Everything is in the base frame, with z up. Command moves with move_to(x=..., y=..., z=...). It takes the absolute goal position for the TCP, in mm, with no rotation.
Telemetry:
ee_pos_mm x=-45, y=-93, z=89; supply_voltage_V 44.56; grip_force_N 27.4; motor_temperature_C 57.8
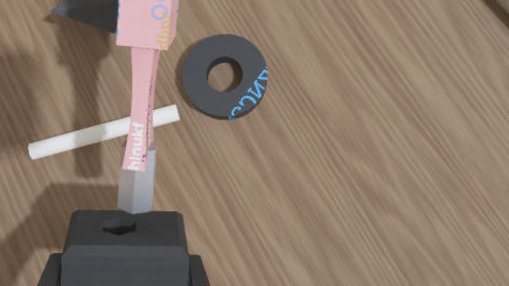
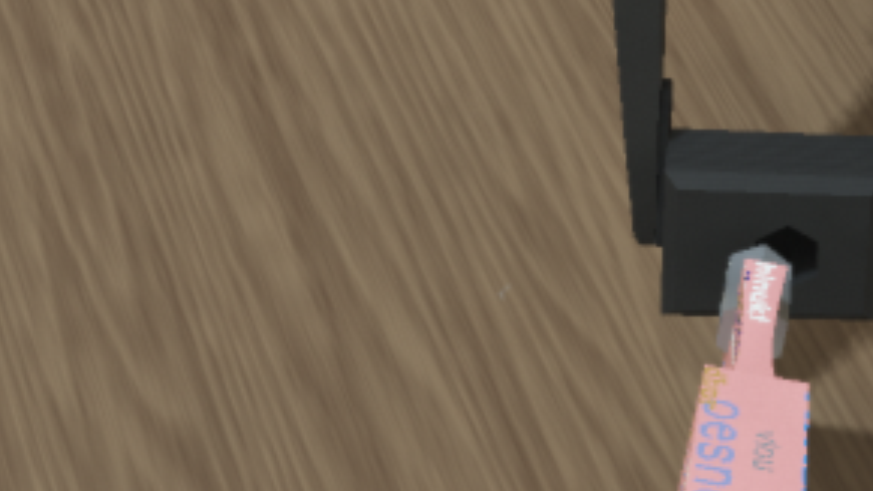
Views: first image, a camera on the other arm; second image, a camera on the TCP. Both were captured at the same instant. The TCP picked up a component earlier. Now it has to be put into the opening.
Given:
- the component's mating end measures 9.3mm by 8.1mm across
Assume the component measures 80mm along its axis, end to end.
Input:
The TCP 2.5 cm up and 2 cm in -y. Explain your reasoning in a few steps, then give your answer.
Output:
Now at x=-45, y=-93, z=89
Move by x=0, y=-20, z=25
x: -45 + 0 = -45
y: -93 - 20 = -113
z: 89 + 25 = 114
Final answer: move_to(x=-45, y=-113, z=114)
